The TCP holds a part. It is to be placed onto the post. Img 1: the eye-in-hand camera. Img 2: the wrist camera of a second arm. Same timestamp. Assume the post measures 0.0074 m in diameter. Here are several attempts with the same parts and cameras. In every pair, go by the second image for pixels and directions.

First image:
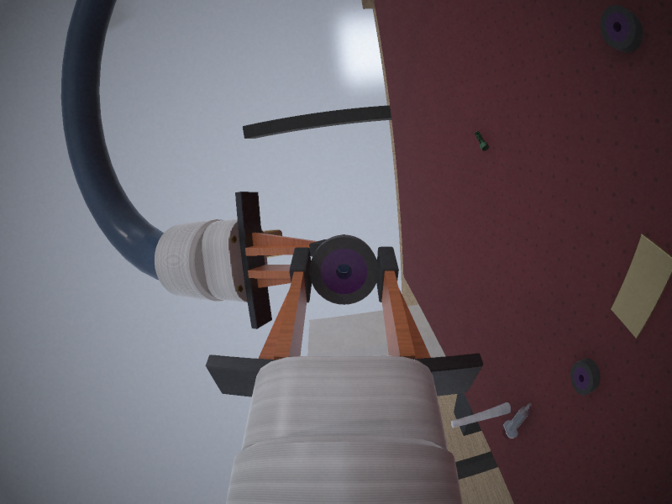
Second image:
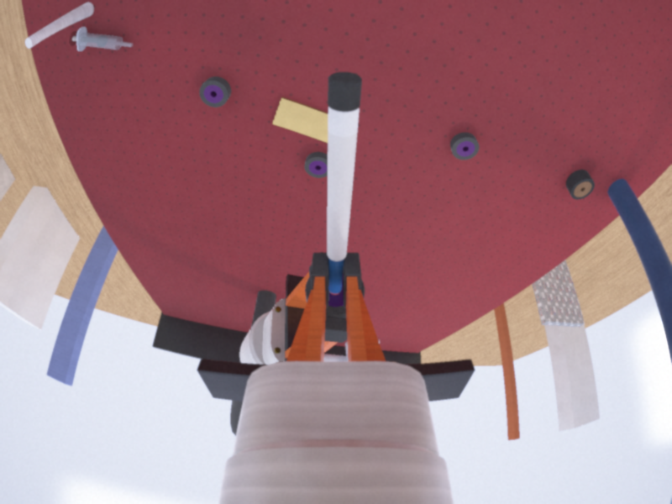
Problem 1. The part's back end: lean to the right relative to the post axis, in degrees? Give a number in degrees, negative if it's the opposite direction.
0.0
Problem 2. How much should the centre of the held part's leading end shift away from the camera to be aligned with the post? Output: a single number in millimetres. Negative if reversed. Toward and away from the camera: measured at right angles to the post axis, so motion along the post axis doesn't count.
0
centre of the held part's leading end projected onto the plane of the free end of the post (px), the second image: (335, 288)
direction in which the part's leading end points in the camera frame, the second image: [0.03, -0.58, -0.81]
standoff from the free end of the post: 0 mm

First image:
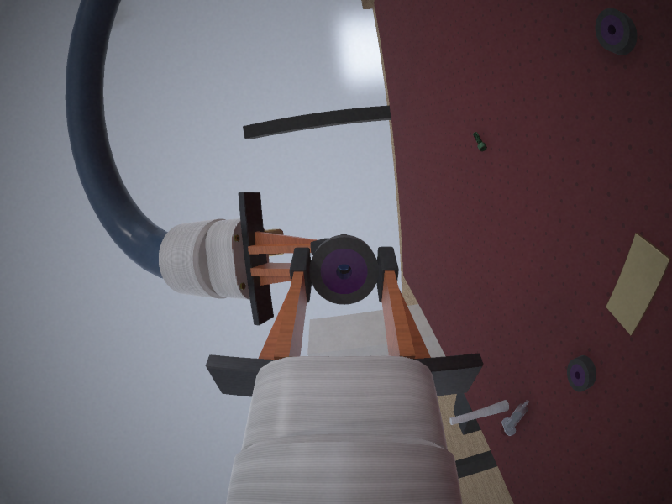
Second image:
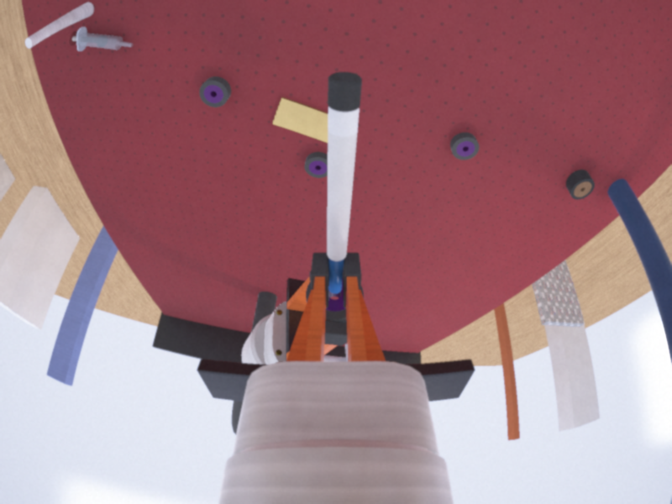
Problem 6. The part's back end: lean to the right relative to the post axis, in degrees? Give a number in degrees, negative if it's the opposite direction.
0.0
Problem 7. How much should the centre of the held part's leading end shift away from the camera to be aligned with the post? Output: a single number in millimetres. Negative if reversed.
0
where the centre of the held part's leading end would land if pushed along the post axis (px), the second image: (335, 288)
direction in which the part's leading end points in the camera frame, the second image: [0.02, -0.58, -0.81]
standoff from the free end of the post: 7 mm
